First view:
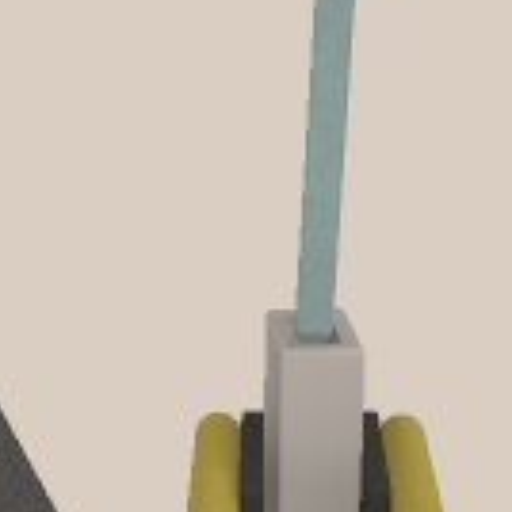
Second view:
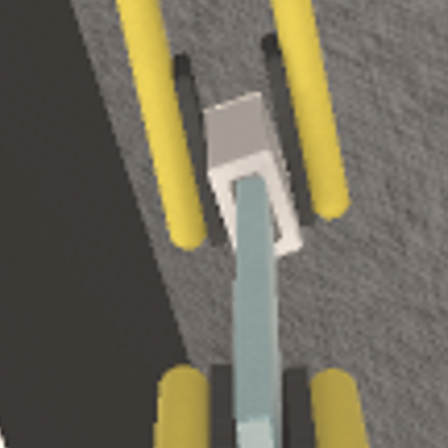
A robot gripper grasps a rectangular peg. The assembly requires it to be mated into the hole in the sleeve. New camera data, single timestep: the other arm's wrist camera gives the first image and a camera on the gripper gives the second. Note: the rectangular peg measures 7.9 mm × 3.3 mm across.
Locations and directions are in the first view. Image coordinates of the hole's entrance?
[314, 328]
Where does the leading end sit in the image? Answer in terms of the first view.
[314, 324]
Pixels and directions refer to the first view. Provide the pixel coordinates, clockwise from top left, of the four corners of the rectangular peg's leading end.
[297, 311], [333, 314], [331, 338], [293, 336]
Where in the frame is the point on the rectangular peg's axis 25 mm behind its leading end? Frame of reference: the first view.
[332, 44]
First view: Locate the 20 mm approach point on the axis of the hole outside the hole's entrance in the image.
[319, 108]
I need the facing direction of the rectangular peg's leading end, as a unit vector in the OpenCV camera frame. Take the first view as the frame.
[-0.04, 0.96, 0.29]
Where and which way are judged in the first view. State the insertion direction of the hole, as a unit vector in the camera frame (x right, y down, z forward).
[0.00, 0.94, 0.33]
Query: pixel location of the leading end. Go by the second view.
[255, 211]
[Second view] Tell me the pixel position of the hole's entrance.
[255, 210]
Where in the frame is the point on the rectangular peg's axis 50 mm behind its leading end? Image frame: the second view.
[258, 392]
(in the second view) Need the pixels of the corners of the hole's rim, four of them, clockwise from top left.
[227, 181], [259, 170], [283, 239], [251, 250]
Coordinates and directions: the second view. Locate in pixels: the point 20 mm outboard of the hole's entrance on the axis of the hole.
[262, 264]
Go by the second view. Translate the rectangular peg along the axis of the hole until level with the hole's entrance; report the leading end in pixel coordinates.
[255, 210]
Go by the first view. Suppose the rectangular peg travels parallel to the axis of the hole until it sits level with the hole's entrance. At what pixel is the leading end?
[314, 328]
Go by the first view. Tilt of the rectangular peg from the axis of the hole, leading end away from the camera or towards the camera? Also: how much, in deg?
towards, 2°
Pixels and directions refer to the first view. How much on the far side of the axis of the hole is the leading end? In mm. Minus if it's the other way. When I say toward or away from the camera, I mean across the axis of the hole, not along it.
0.0
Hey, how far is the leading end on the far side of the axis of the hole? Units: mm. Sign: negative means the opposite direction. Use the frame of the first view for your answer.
0.0
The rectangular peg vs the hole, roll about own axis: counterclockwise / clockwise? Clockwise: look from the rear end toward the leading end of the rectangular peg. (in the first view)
clockwise
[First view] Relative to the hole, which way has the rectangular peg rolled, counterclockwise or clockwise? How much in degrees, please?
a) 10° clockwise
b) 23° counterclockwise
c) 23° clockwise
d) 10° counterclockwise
a
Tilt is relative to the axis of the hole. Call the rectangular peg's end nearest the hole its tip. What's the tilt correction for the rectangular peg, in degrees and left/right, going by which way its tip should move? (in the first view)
2° right
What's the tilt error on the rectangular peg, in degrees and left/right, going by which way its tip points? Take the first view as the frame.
2° left
